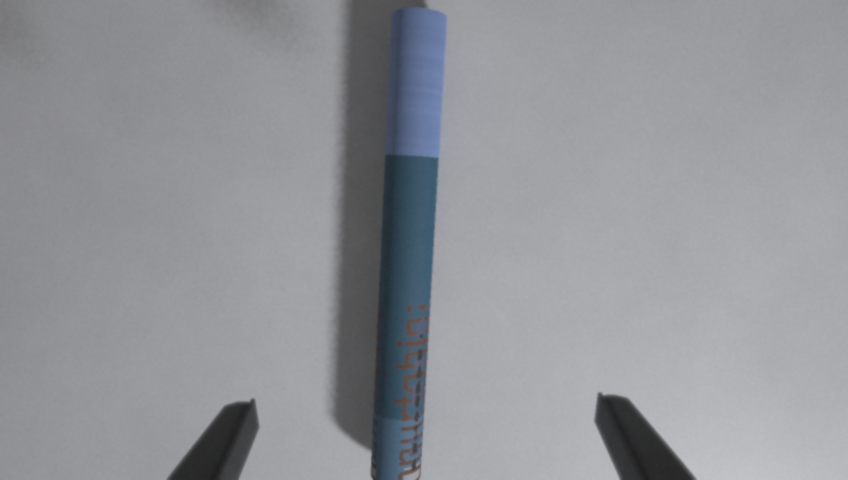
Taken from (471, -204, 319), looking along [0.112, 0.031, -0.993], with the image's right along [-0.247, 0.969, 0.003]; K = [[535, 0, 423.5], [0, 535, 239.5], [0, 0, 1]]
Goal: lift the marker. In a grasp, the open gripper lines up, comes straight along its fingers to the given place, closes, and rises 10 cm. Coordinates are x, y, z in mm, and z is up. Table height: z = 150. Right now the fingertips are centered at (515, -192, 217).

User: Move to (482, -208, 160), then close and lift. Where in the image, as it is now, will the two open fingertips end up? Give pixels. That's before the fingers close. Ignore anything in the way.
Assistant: (287, 214) and (512, 210)

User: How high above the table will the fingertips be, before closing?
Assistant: 10 mm

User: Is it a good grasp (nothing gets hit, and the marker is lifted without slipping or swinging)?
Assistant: Yes.
